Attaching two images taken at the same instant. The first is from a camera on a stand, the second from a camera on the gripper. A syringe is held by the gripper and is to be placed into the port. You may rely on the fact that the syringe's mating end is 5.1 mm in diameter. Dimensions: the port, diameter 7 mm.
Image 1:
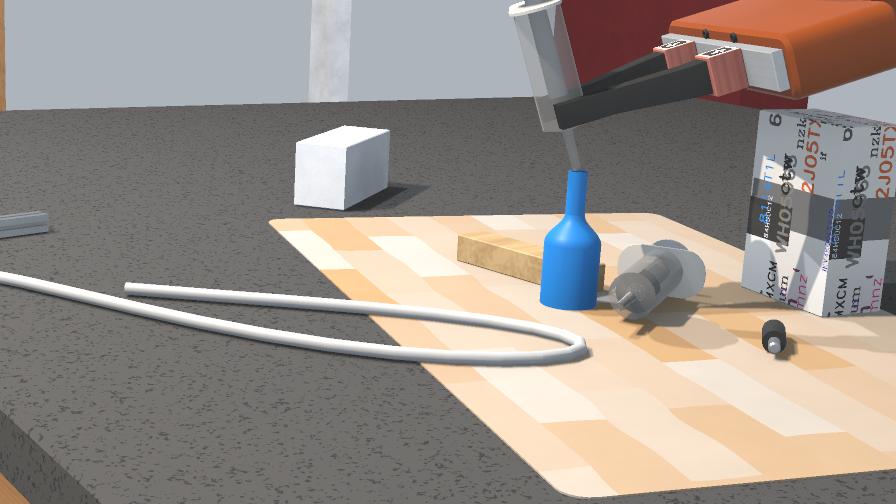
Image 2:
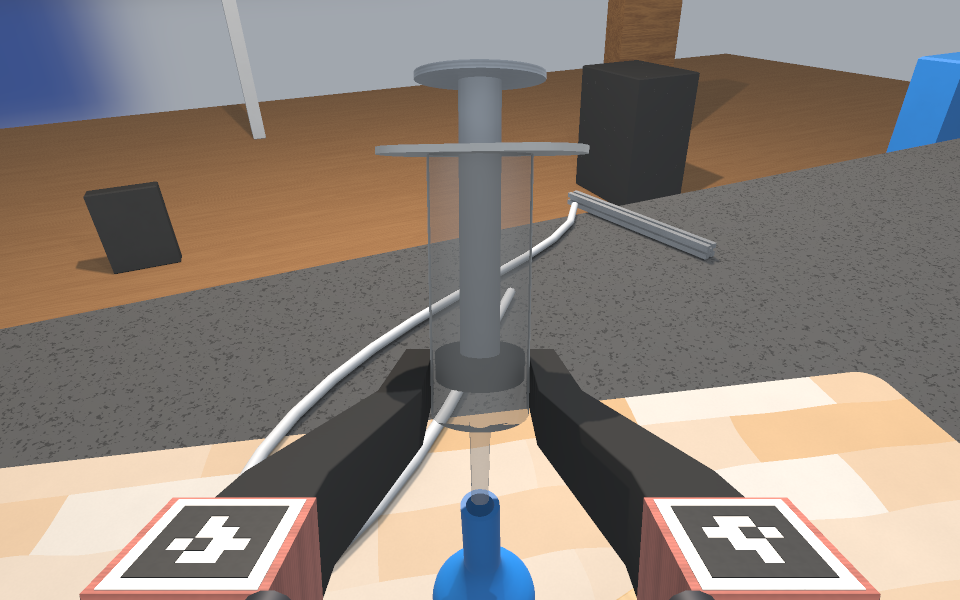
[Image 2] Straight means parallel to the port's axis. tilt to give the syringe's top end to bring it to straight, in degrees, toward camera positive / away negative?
+19°
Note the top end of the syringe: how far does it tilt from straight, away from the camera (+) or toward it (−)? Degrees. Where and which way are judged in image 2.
19°
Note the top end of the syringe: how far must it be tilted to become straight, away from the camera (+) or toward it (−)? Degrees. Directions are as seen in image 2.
-19°
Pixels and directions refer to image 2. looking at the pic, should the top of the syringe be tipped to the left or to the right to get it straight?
left
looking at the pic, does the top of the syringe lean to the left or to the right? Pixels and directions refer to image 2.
right
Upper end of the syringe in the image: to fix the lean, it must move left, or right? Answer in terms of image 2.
left
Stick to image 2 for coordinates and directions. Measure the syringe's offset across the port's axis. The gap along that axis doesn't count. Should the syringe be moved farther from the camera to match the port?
No
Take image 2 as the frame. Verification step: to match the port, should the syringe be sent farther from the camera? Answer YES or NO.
NO
